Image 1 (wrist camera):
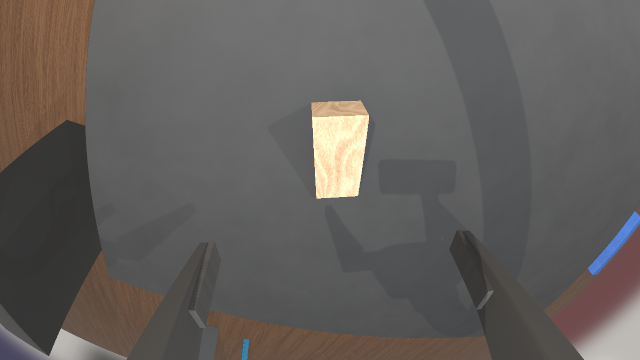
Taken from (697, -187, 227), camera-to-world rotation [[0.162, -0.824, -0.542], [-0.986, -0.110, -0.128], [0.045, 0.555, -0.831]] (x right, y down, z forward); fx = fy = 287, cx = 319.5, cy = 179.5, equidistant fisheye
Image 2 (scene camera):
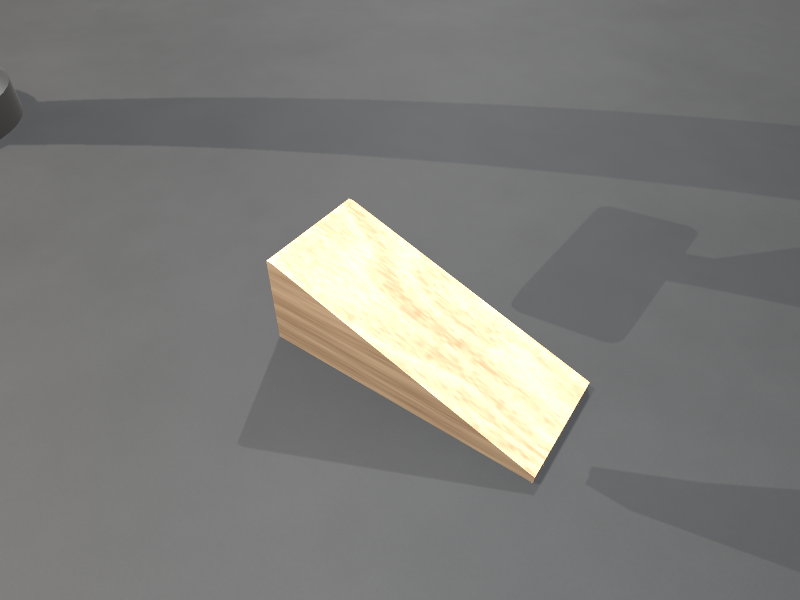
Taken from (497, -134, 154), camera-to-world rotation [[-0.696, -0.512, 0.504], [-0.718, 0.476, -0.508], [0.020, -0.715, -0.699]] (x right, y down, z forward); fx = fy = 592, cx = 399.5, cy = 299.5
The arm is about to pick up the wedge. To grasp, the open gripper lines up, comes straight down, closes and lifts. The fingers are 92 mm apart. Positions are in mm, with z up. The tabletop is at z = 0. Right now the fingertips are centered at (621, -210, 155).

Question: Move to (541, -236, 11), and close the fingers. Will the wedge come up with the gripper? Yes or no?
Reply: No
